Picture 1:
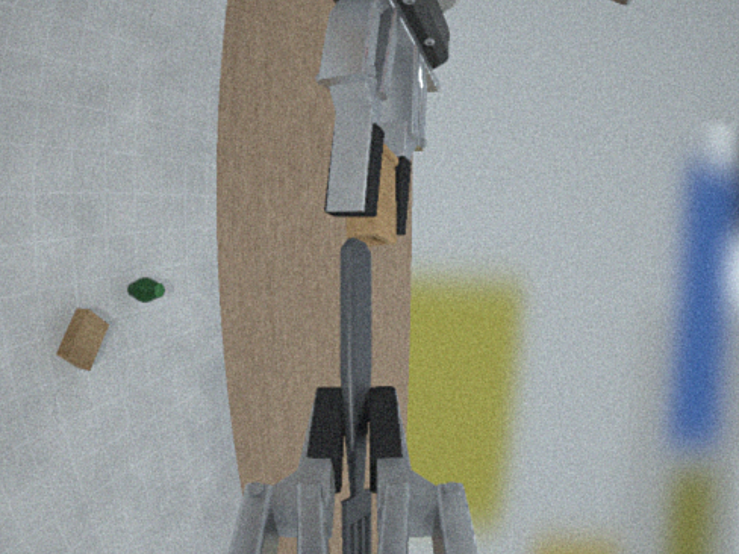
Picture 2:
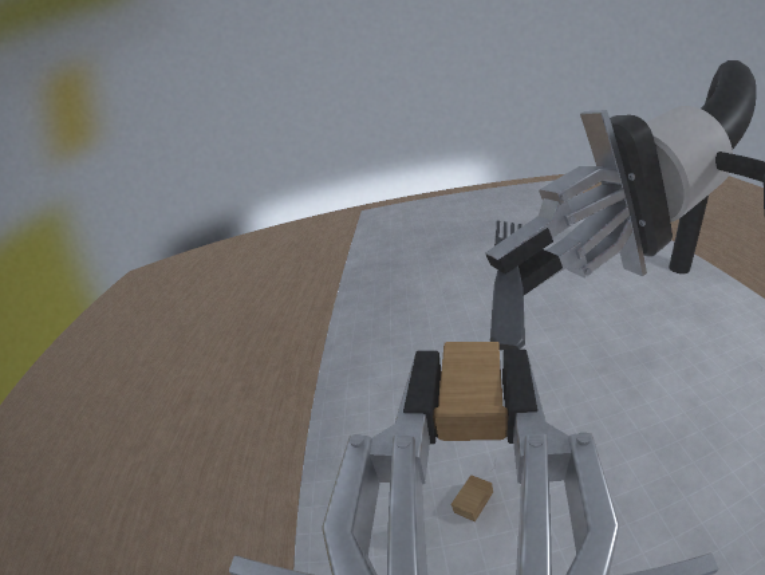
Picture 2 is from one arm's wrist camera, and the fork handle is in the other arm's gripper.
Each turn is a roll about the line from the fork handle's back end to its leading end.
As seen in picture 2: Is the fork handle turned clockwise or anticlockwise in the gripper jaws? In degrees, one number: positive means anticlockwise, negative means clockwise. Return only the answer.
-30
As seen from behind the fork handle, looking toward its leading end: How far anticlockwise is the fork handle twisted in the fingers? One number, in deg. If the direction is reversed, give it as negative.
30
